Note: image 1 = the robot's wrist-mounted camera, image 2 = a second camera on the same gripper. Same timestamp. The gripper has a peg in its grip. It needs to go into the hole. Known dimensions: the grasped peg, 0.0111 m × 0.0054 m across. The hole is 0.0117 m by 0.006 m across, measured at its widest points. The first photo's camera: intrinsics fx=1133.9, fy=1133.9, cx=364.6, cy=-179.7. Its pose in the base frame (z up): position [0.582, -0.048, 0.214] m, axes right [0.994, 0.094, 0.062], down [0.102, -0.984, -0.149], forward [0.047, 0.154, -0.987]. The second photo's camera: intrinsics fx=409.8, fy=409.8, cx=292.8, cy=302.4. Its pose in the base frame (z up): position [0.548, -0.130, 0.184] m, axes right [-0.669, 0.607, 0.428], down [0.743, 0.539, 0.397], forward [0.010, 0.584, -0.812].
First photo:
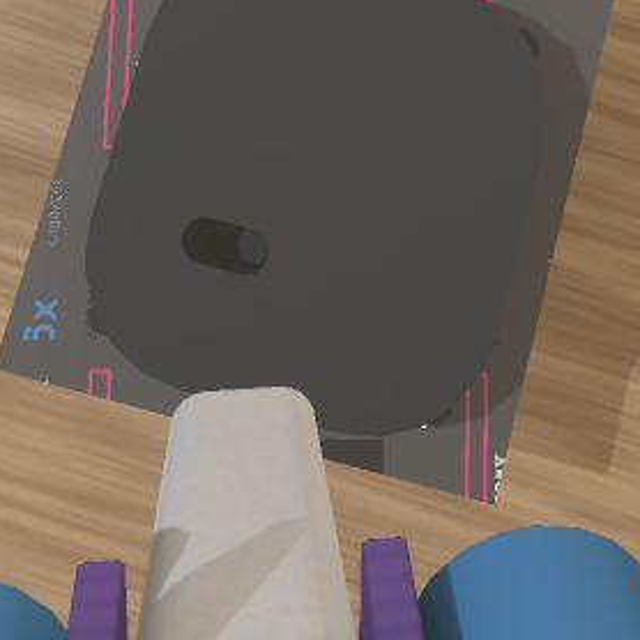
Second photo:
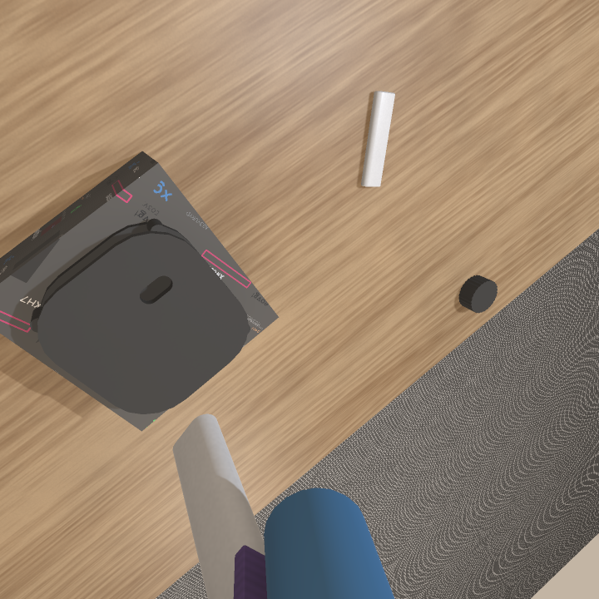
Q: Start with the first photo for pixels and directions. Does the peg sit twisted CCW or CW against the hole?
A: It sits twisted 17° CCW.

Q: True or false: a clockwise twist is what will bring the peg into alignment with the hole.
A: True

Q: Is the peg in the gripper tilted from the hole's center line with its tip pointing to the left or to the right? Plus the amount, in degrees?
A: Left, 3°

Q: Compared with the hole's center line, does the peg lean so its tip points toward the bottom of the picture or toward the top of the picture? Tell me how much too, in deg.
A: Down, 1°

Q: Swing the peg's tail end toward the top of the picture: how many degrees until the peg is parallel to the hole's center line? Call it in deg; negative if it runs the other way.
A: -1

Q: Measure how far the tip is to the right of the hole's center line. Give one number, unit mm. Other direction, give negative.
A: 5

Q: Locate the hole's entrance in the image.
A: [225, 246]

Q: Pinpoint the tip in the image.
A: [243, 424]

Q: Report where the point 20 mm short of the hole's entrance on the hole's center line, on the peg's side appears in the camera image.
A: [214, 284]

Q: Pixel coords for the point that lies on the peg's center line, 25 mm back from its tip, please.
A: [244, 586]

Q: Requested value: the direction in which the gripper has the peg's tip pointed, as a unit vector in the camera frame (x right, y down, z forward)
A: [-0.11, 0.16, 0.98]

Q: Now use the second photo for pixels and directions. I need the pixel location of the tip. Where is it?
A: [194, 434]

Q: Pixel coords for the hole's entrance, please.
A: [156, 290]

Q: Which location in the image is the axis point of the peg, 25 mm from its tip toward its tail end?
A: [230, 550]

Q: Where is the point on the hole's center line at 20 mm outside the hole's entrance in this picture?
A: [167, 316]

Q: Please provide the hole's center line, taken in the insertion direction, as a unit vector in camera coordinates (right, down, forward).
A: [-0.43, -0.40, 0.81]

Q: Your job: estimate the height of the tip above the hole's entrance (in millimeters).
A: 65 mm

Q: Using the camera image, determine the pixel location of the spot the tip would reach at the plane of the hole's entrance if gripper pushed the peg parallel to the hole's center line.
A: [148, 303]

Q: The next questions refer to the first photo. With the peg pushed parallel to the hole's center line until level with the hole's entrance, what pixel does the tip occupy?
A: [264, 241]
